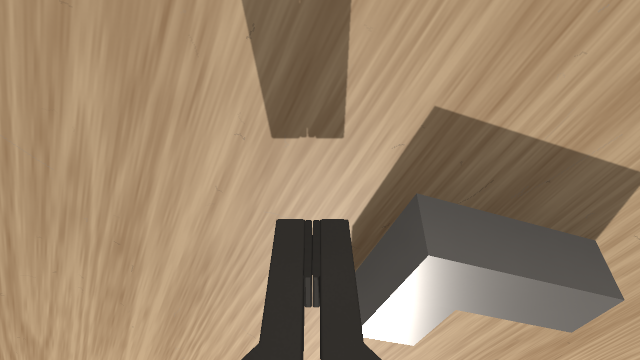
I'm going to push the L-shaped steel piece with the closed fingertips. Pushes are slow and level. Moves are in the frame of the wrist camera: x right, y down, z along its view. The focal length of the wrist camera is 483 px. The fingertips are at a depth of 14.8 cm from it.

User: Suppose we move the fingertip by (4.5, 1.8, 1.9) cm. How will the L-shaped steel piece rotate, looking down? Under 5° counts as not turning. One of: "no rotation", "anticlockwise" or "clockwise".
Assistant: no rotation

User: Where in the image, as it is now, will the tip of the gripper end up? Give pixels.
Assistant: (444, 282)

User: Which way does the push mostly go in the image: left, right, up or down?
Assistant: right
